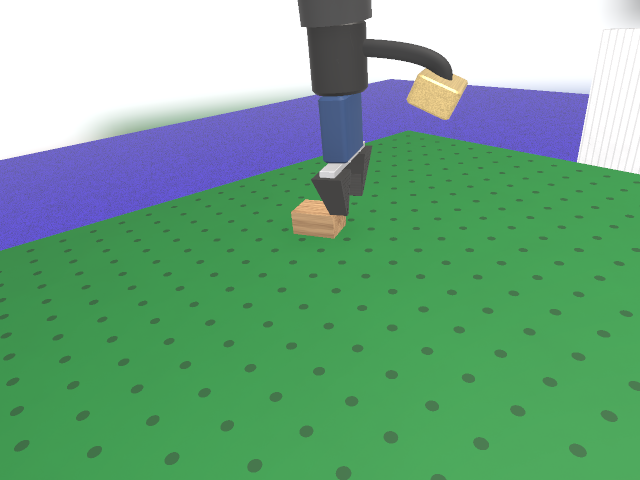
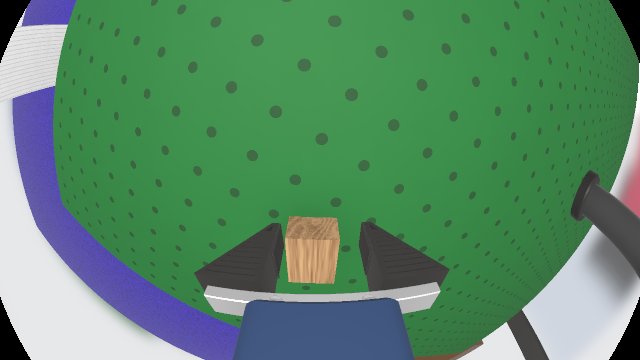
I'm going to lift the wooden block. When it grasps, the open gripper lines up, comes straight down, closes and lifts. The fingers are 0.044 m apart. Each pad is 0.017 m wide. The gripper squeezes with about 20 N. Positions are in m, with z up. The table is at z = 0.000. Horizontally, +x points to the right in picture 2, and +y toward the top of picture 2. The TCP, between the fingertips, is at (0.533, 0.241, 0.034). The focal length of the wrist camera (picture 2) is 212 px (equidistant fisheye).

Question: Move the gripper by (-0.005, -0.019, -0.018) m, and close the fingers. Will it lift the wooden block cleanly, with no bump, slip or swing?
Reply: Yes.

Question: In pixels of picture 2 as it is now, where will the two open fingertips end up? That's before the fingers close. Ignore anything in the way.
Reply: (282, 238) and (346, 237)
